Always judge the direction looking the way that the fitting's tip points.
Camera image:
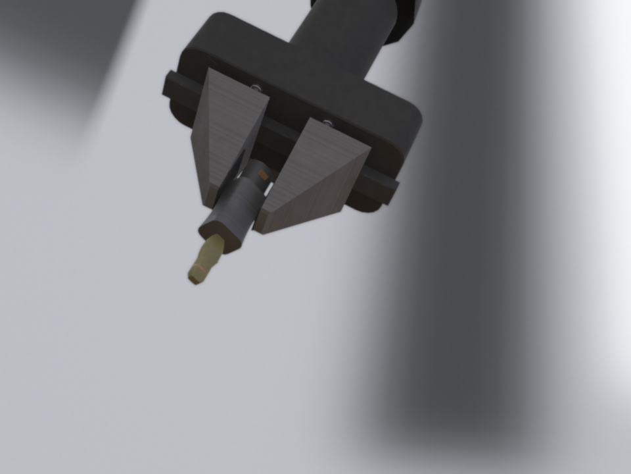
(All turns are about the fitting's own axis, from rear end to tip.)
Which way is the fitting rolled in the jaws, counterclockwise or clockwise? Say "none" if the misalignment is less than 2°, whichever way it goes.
Counterclockwise
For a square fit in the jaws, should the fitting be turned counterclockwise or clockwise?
Clockwise
